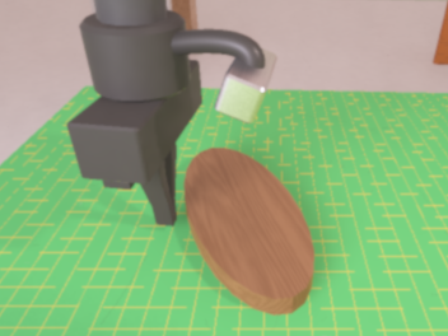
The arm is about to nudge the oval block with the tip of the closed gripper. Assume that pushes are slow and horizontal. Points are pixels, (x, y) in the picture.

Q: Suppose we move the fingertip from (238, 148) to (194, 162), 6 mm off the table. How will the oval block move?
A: It slides, and turns counterclockwise by about 15° (seen from above).
